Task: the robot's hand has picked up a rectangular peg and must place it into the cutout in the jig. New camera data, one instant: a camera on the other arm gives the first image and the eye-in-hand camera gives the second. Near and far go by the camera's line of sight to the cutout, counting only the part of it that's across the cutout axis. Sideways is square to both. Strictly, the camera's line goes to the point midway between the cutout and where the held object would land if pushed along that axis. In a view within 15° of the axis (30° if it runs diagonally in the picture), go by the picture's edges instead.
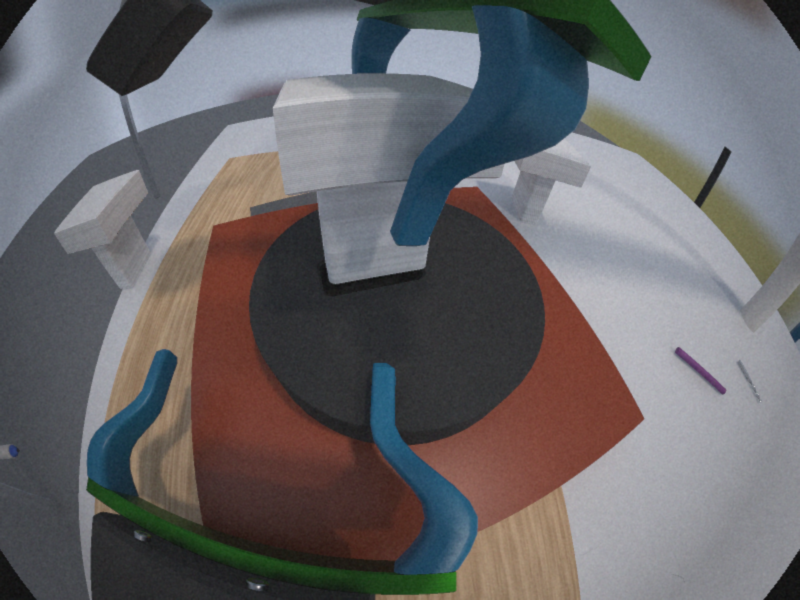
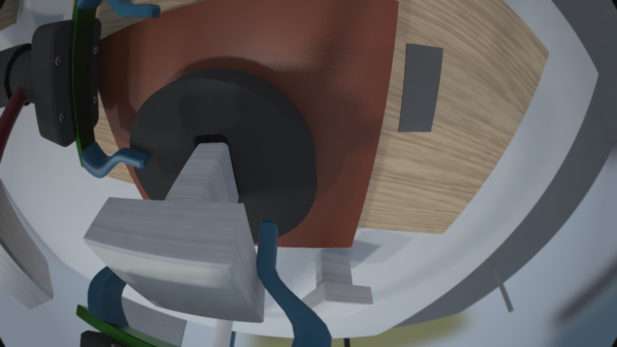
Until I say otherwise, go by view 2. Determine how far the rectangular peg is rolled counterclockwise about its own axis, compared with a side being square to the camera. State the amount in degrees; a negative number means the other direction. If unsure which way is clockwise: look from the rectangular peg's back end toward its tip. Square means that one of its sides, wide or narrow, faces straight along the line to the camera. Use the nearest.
30.5

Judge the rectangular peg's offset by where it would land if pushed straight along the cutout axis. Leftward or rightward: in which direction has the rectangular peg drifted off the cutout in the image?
Rightward

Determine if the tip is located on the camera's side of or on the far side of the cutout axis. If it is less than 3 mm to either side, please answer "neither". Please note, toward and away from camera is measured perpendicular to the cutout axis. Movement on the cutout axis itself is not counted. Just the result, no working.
neither
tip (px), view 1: (374, 261)
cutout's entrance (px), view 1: (370, 268)
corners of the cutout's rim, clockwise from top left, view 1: (318, 262), (410, 246), (425, 276), (324, 296)
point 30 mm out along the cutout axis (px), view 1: (371, 205)
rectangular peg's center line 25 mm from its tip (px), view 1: (375, 207)
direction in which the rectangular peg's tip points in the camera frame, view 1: [-0.06, 0.66, 0.75]
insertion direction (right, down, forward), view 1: [-0.08, 0.62, 0.78]
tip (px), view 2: (218, 173)
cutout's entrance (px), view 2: (216, 168)
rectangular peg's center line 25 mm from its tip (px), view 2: (205, 207)
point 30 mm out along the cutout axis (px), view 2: (196, 208)
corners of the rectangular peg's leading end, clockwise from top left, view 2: (196, 143), (227, 142), (239, 199), (212, 199)
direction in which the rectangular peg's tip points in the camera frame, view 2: [-0.05, -0.61, 0.79]
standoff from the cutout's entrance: 2.2 mm
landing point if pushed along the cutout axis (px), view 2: (220, 171)
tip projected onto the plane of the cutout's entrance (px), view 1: (374, 265)

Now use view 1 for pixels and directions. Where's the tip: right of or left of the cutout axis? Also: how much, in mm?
1.6 mm right
